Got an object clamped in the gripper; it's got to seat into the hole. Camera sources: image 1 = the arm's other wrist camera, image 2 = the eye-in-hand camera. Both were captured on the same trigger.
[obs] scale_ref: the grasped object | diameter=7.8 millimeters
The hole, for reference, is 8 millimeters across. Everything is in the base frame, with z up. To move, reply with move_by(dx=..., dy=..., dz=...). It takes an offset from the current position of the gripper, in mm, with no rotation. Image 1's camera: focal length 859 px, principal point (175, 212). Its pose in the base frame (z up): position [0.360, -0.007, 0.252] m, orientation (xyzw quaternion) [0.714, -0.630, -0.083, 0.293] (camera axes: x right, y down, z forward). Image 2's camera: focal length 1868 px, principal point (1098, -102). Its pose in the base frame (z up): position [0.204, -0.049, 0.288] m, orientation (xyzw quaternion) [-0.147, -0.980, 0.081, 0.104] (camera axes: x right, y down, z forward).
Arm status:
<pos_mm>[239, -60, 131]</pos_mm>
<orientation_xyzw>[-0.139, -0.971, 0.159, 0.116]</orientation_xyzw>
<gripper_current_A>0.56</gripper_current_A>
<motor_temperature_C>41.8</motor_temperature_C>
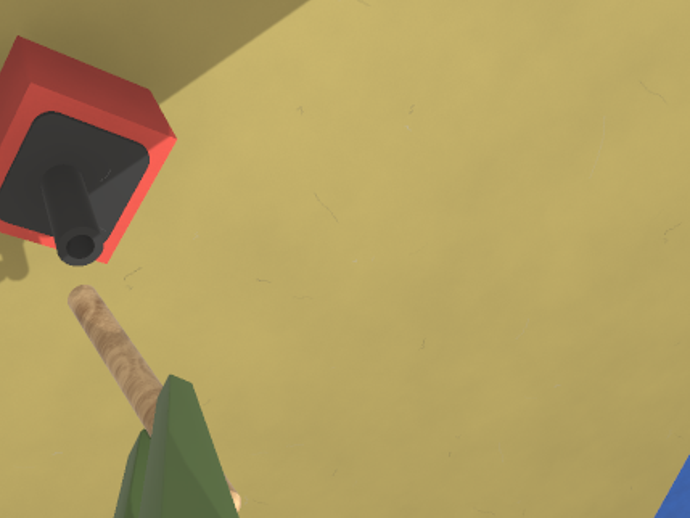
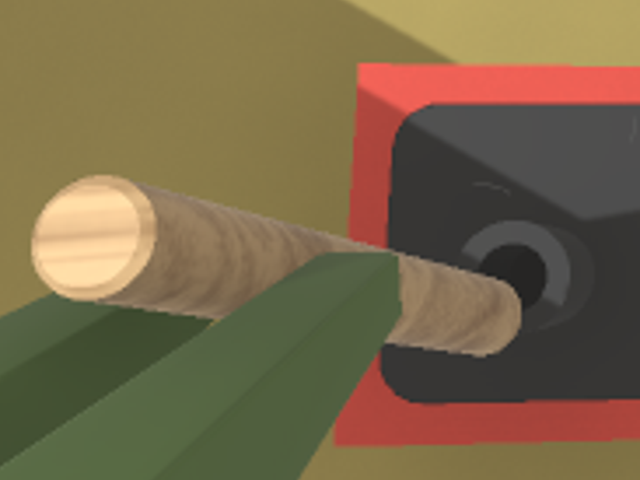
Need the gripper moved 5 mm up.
move_by(dx=0, dy=0, dz=5)

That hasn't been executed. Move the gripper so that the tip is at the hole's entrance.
move_by(dx=-1, dy=-4, dz=-24)
